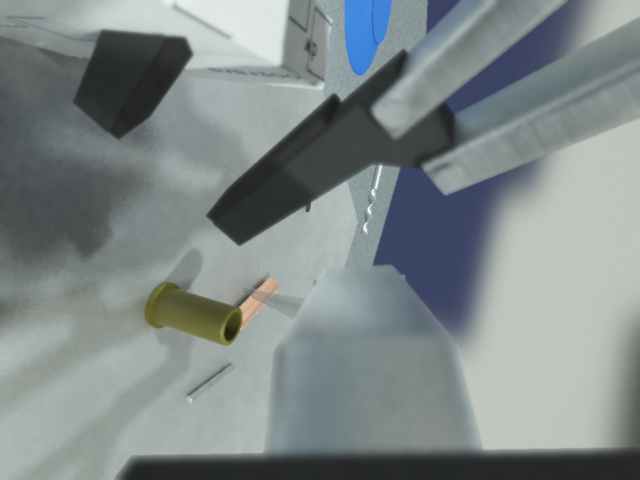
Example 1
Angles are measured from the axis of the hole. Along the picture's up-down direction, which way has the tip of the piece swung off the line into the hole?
Upward

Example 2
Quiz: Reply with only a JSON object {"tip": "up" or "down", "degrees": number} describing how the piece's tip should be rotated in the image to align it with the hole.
{"tip": "down", "degrees": 4}

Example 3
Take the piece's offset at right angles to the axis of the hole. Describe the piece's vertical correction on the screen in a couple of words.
Move it down

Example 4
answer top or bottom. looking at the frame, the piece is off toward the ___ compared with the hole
top

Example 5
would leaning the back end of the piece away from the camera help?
yes

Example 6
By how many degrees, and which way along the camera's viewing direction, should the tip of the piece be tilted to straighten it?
4° toward the camera

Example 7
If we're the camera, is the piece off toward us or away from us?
toward us
